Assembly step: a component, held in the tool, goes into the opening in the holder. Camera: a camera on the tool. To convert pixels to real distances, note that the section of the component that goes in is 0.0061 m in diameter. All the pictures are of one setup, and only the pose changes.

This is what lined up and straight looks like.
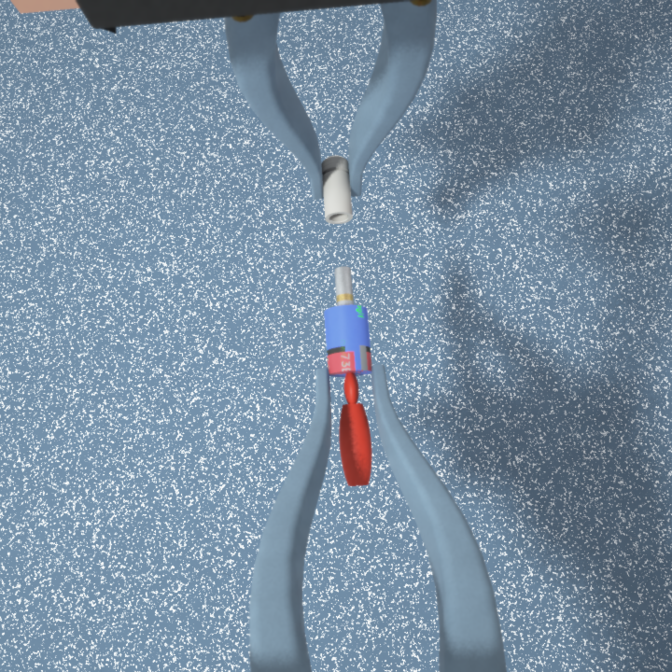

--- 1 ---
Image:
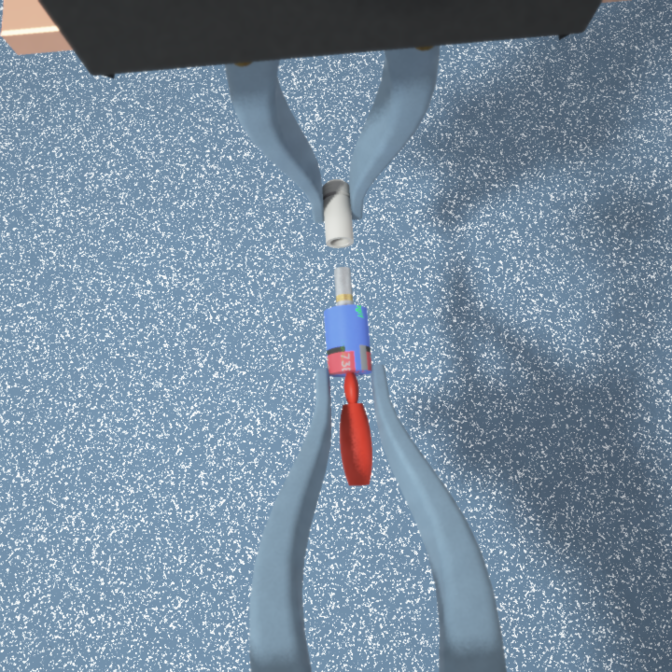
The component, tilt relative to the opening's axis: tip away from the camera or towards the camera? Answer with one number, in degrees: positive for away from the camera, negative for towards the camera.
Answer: 0
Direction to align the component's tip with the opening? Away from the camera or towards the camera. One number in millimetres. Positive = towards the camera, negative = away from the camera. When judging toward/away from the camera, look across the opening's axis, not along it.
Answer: 0
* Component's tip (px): (342, 269)
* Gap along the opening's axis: 11 mm

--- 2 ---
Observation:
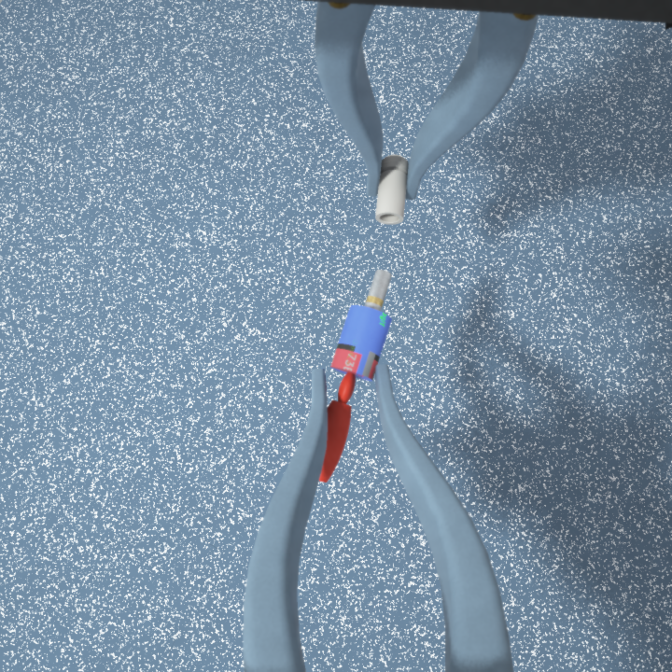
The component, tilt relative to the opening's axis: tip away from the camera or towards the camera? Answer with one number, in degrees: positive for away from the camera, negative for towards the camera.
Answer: 0
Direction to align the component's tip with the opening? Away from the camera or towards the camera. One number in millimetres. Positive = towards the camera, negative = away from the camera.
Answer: 0
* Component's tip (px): (384, 272)
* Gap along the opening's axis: 21 mm

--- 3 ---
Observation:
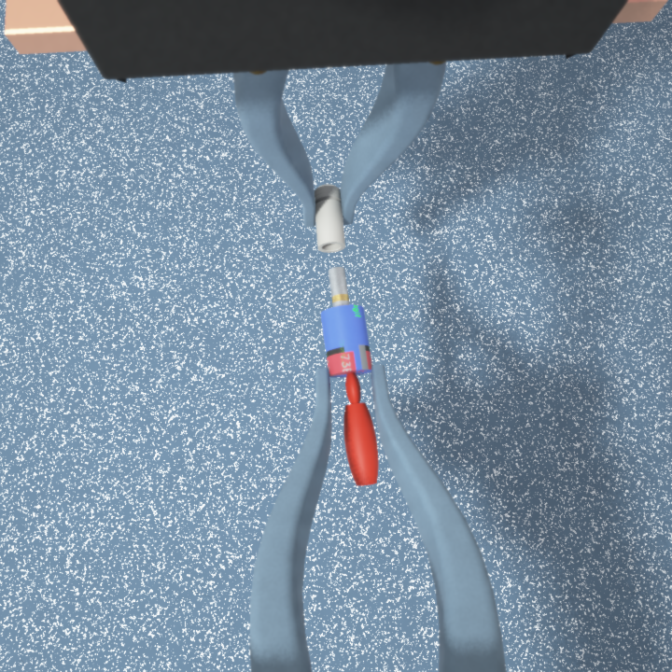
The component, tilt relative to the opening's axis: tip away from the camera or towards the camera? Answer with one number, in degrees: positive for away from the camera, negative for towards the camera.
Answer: 0
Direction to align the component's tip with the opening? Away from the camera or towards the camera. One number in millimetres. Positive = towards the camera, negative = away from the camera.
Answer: -2
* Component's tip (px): (336, 269)
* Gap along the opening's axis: 10 mm

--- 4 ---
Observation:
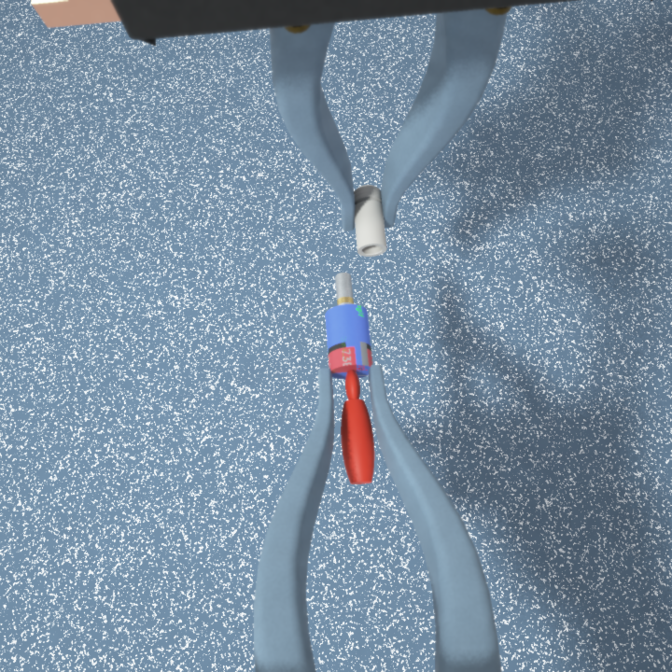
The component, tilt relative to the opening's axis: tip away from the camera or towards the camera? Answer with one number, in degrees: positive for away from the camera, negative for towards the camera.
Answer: 7
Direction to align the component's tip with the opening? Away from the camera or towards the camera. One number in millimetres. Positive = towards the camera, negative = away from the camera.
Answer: 15
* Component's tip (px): (343, 276)
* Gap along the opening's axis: 3 mm

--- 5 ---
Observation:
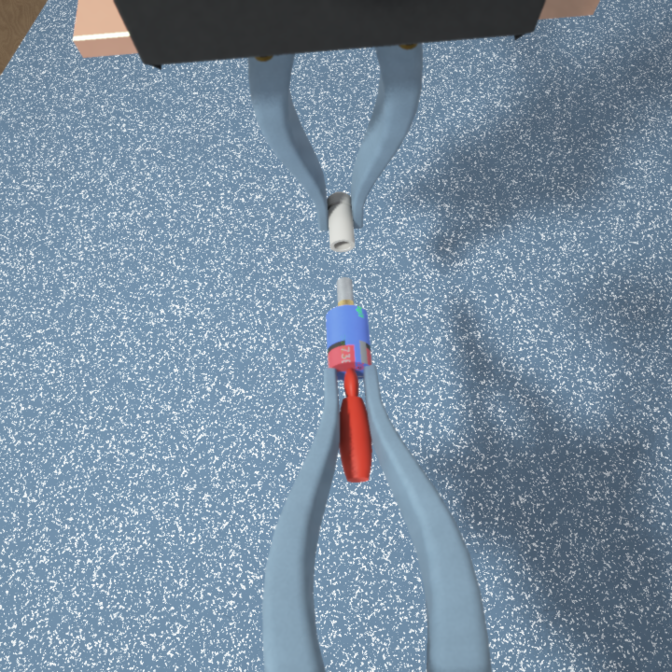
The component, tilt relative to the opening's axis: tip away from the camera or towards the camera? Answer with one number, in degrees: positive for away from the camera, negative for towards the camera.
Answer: 10
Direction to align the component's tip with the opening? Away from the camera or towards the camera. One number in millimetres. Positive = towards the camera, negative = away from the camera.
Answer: -6
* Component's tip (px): (344, 281)
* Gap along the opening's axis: 19 mm

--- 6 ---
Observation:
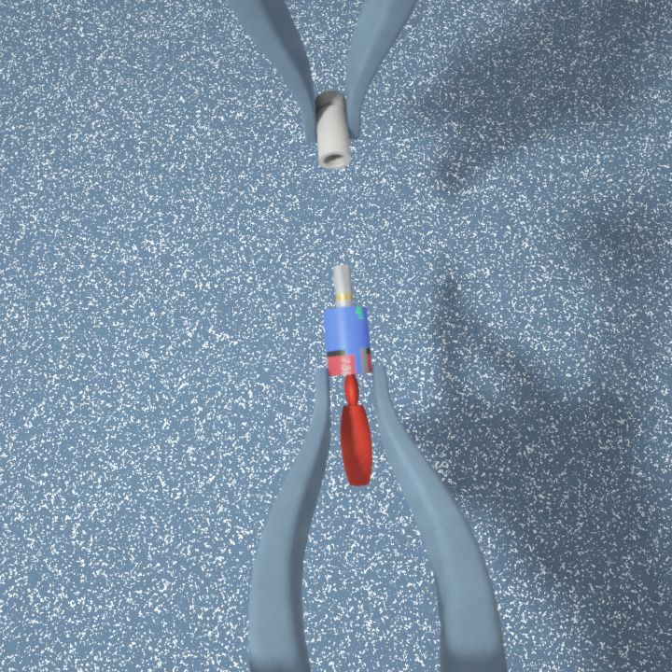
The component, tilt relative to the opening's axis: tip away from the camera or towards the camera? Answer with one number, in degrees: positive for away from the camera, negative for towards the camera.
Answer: -7
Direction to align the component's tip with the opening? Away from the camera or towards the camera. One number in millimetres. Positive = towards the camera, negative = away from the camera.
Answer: 21
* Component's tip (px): (341, 266)
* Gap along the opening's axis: 29 mm

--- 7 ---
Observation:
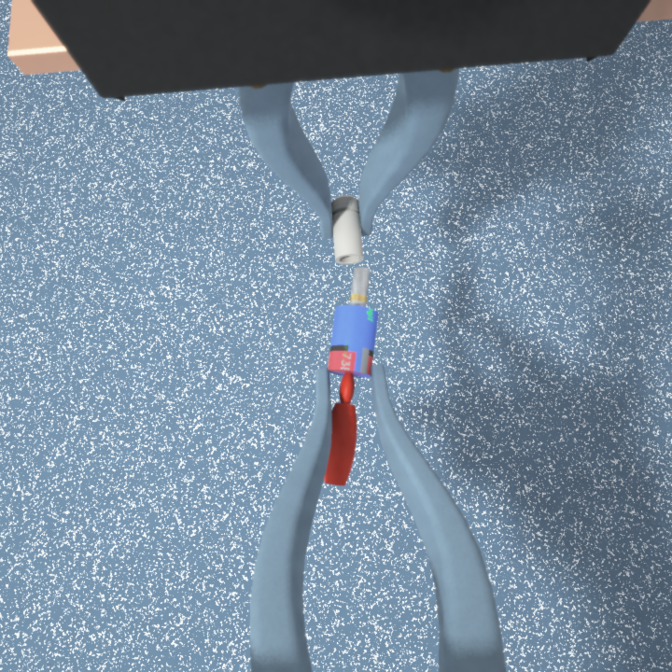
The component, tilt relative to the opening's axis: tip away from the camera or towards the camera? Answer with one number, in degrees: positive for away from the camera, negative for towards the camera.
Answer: 0
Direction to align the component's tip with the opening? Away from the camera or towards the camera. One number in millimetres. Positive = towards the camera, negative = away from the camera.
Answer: 2
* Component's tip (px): (362, 269)
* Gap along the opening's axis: 4 mm
